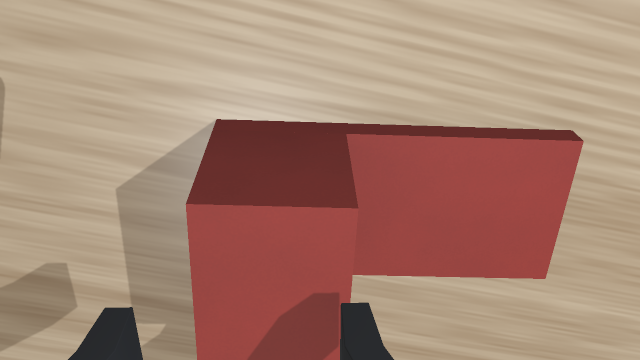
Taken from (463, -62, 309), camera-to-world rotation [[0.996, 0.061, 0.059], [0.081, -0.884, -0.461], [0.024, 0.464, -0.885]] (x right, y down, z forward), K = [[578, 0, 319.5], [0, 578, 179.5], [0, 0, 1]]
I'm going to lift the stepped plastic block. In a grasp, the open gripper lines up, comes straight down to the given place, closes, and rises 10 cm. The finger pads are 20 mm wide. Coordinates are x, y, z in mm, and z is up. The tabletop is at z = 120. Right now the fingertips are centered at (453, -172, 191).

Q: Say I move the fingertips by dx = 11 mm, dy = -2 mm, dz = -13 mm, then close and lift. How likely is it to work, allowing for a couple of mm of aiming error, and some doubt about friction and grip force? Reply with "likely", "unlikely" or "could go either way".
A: could go either way

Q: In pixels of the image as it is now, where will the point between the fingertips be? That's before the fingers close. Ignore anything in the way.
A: (282, 311)
